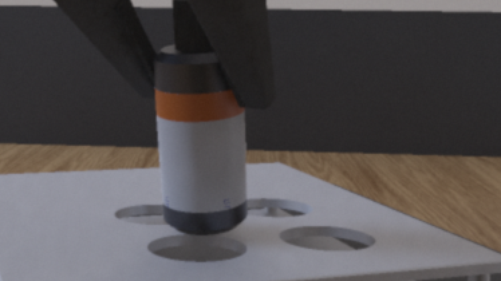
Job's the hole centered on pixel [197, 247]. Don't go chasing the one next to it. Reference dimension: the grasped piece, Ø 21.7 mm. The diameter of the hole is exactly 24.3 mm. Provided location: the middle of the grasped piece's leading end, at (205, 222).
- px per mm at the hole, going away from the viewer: 1.1
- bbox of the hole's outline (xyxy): [147, 234, 247, 261]
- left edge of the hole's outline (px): (147, 246)
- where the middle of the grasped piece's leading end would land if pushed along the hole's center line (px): (205, 232)
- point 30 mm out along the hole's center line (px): (199, 124)
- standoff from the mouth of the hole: 0.3 cm
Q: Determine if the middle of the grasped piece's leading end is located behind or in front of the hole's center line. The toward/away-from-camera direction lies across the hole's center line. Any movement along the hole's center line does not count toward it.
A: behind
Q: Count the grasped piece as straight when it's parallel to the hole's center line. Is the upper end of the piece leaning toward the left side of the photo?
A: Yes
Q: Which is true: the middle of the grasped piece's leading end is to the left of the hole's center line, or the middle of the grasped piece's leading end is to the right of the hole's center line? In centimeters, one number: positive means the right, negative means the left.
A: 0.2
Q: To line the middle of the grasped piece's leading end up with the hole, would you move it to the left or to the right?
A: left
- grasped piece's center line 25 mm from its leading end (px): (201, 129)
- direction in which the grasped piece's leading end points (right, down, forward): [0.06, 0.95, 0.29]
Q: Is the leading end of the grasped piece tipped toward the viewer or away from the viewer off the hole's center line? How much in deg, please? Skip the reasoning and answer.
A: away, 7°
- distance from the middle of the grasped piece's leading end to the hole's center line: 1.4 cm
